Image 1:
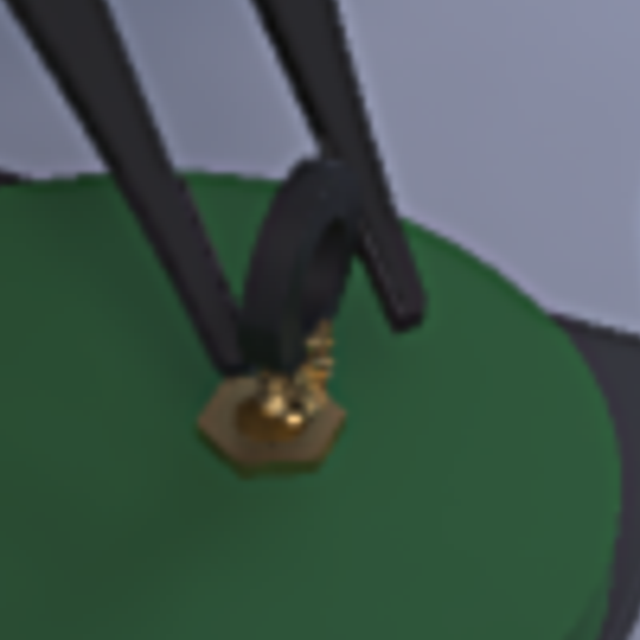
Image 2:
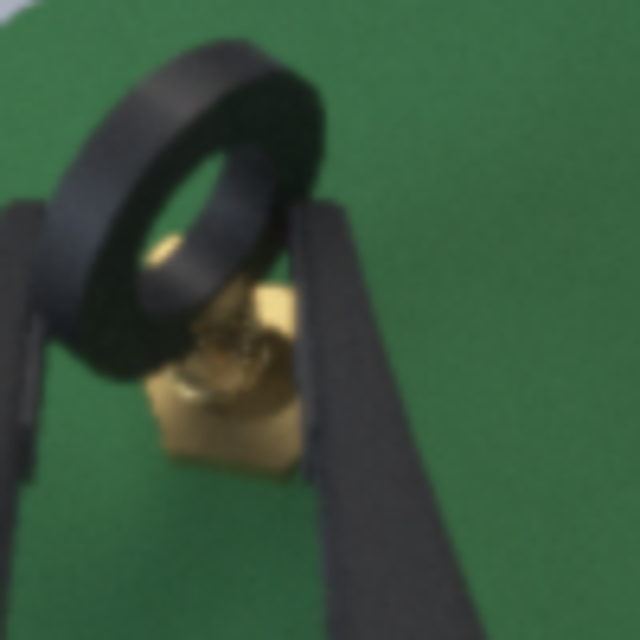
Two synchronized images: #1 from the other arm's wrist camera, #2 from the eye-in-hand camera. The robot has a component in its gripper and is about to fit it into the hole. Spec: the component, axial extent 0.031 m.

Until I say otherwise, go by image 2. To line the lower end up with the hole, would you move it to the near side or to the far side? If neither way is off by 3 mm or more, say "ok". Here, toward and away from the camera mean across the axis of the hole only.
ok
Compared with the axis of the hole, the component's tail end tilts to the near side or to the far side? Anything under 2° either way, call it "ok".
ok
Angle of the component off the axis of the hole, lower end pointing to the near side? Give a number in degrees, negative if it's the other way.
0
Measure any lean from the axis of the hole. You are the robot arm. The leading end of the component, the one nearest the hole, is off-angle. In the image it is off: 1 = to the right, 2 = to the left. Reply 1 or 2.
1
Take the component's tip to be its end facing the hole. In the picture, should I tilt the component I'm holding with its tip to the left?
Yes
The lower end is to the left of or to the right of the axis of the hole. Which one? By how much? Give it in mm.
Left, 2.4 mm
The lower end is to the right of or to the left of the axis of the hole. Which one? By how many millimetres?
Left, 2.4 mm
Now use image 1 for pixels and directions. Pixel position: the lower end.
x=291, y=398
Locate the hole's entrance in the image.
x=270, y=417
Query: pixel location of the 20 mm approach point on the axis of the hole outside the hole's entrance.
x=271, y=280
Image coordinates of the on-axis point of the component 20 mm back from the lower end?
x=302, y=258
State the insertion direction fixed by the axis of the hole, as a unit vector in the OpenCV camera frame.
[0.05, 0.81, 0.59]
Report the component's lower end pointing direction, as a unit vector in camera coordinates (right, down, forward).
[-0.01, 0.82, 0.57]
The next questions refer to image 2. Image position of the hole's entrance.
x=248, y=370
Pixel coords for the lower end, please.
x=214, y=356
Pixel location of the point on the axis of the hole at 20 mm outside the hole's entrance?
x=236, y=219
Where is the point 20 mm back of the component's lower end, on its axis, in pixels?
x=180, y=201
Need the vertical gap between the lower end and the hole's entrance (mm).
2.2 mm
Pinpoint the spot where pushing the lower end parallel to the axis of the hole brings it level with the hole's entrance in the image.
x=215, y=370
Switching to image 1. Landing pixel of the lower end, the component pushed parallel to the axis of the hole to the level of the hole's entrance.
x=291, y=413
